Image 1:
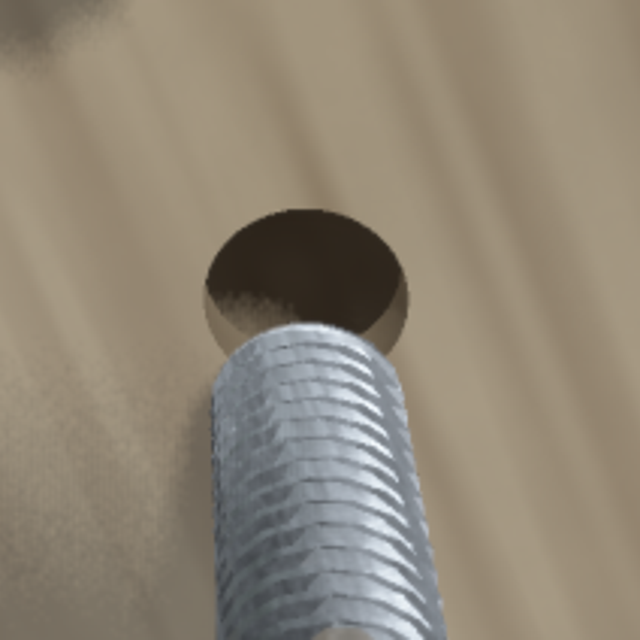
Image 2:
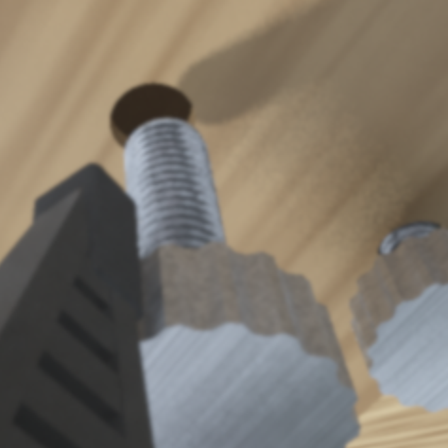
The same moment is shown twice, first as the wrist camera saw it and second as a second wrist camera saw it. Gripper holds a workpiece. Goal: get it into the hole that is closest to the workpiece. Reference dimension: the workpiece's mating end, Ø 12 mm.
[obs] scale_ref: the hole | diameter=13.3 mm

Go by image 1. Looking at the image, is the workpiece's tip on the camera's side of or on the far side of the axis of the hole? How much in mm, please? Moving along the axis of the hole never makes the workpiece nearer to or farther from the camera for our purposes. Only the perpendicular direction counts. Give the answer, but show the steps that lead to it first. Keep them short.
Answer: Image 1: tip at (306, 403), hole at (305, 300)
Image 2: tip at (165, 152), hole at (152, 121)
Let g be the gap along the axis, d the offset away from image 1's camera, and s the offset to the right in image 1
s ≈ -0.6 mm
In image 1 it looks 6.1 mm out along the axis: 0.5 g + 0.86 d = 6.1
In image 2 it looks 4.6 mm out along the axis: 0.49 g - 0.54 d - 0.68 s = 4.6
Solving: g = 10.0 mm, d = 1.3 mm
Answer: far side, 1.3 mm
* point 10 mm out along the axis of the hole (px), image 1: (315, 385)
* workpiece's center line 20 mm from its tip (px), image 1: (328, 619)
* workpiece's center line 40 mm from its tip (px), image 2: (192, 358)
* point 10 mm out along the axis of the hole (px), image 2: (156, 155)
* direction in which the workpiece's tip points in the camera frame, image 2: [-0.01, -0.56, 0.83]
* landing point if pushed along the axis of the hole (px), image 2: (161, 118)
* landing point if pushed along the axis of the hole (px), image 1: (297, 318)
